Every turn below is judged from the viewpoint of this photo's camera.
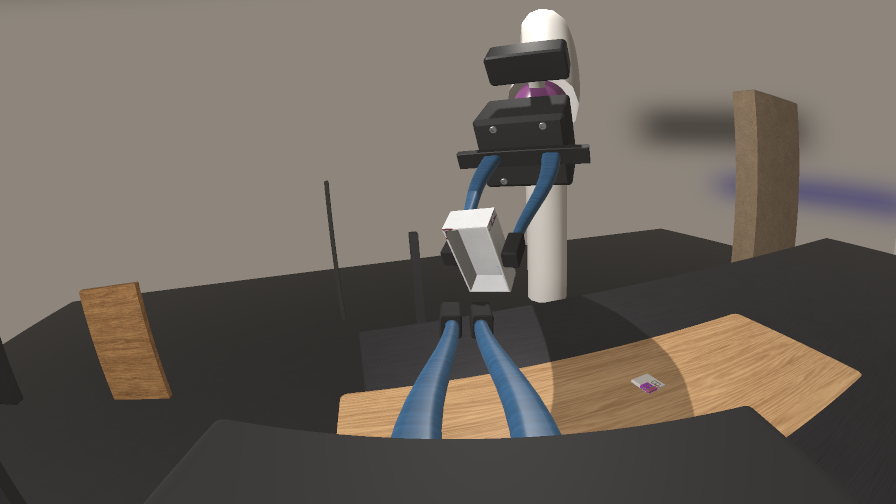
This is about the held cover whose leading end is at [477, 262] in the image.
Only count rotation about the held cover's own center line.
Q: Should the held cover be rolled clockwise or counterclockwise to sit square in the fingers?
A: clockwise
